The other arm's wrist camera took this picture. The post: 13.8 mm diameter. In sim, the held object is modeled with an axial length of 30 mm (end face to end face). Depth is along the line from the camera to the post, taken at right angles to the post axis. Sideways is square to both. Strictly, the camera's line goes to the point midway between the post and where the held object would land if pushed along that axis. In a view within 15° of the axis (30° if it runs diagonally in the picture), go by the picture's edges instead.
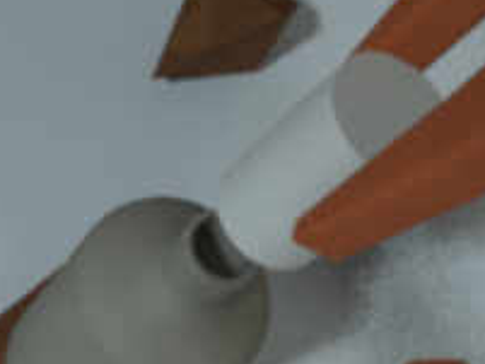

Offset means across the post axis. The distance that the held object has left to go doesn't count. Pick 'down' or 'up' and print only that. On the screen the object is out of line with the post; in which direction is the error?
down
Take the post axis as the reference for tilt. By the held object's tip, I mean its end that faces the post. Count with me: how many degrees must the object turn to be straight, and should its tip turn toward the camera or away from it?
6 degrees, away from the camera.
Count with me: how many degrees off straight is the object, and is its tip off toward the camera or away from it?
6 degrees, toward the camera.
